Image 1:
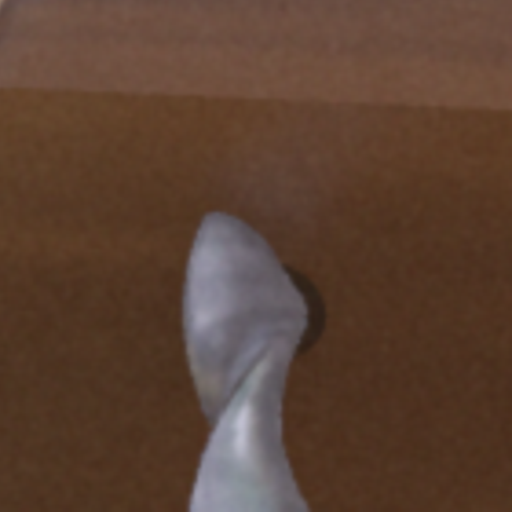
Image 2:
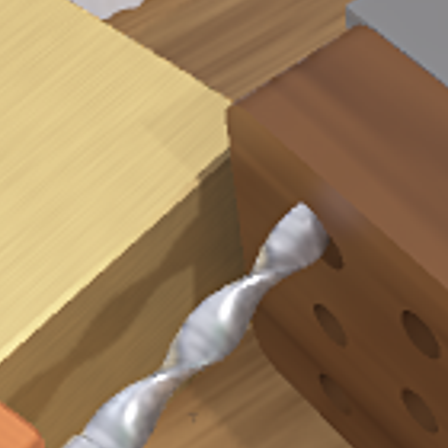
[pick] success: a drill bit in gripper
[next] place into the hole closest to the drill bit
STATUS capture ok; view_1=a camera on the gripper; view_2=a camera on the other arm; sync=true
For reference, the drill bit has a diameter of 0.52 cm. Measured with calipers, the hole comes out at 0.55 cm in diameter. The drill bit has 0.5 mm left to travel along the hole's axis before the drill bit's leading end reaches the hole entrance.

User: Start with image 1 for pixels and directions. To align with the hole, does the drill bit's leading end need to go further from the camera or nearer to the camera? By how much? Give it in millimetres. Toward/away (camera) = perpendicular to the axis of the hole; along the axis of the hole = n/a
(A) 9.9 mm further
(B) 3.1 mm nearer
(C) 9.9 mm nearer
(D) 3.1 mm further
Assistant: D
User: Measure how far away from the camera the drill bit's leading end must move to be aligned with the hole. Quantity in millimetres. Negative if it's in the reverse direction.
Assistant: 3.1
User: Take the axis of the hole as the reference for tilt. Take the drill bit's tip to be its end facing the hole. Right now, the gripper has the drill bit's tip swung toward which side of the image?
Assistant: Left
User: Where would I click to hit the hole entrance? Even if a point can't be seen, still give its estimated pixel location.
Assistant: (265, 311)
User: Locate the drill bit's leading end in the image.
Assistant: (242, 253)
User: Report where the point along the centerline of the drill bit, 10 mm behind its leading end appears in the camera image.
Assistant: (251, 420)
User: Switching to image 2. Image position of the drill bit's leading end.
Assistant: (314, 223)
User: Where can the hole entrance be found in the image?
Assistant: (325, 246)
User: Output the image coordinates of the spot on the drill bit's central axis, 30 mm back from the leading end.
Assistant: (104, 445)
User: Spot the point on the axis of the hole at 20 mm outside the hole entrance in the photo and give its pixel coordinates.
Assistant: (163, 361)
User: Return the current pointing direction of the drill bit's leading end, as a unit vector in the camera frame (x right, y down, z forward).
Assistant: [0.63, -0.61, 0.47]
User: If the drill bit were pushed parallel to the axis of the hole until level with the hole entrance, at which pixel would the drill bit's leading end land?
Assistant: (318, 220)
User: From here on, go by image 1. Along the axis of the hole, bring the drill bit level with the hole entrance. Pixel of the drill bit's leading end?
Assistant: (244, 245)
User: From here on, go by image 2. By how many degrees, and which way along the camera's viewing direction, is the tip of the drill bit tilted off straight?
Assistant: 5° away from the camera
